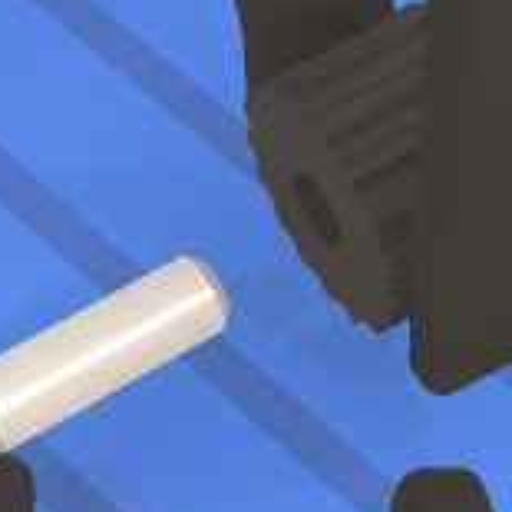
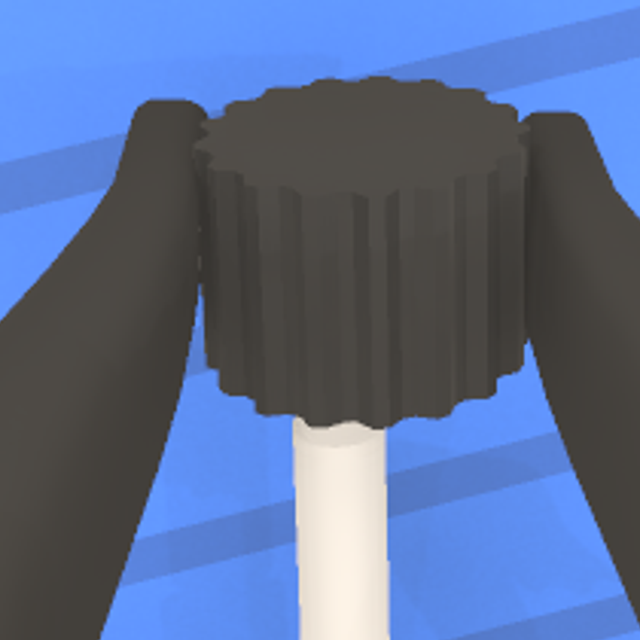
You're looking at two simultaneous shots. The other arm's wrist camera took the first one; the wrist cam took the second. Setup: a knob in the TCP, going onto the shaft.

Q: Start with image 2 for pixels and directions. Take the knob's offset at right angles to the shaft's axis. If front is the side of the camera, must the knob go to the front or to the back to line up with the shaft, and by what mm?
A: To the back, 8.5 mm.
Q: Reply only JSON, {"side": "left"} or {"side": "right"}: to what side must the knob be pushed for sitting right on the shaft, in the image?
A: {"side": "left"}
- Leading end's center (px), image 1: (318,210)
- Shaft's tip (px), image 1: (214,286)
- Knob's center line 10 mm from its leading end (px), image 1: (397,167)
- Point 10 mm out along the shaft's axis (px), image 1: (293,243)
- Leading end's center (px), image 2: (368,344)
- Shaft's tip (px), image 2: (338,408)
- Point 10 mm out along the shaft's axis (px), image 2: (335,315)
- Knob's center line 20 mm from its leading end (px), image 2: (363,137)
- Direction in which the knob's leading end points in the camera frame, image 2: [-0.01, 0.96, 0.29]
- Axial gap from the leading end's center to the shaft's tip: 11.4 mm
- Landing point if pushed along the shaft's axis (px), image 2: (370,455)
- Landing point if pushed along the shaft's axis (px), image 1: (225,261)
